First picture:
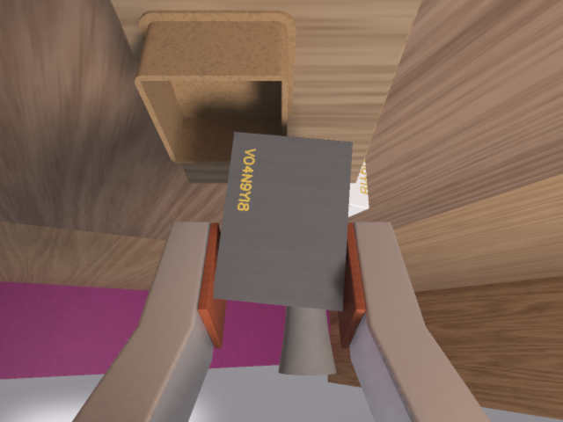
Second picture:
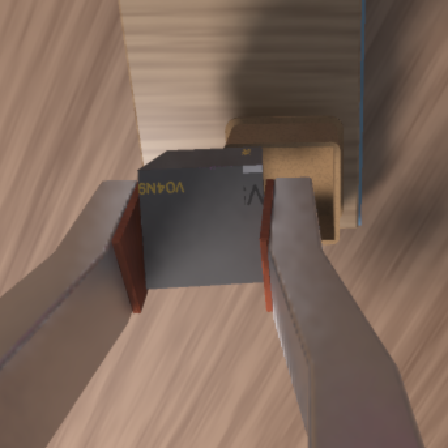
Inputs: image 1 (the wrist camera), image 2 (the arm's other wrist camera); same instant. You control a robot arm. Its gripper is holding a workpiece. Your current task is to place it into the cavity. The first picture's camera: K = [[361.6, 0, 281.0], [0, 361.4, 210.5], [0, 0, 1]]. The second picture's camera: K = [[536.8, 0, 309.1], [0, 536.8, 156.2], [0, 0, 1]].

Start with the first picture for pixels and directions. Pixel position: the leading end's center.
[292, 157]
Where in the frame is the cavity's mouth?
[221, 126]
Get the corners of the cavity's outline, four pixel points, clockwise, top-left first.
[139, 80], [281, 80], [281, 161], [176, 161]
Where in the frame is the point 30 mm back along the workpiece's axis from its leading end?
[280, 275]
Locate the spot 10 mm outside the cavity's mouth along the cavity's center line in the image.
[218, 159]
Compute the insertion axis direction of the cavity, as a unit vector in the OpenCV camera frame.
[0.00, -0.90, 0.44]
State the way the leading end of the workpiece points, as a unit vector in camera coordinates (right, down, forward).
[0.10, -0.97, 0.21]
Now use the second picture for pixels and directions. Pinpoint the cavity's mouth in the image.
[283, 196]
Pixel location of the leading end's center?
[217, 194]
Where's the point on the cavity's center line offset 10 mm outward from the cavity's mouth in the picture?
[281, 211]
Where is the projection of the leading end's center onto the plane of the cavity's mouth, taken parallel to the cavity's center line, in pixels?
[221, 184]
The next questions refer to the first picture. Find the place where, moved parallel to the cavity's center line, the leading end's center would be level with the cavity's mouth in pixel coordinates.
[292, 136]
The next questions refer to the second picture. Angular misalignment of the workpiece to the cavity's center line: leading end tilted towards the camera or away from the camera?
away
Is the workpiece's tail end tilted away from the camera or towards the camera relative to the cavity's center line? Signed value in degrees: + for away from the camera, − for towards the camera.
-15
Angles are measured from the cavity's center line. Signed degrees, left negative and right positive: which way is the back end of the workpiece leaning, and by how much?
+2°
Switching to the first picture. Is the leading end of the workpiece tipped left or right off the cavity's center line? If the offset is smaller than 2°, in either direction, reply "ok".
right
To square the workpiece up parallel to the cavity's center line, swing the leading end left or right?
left
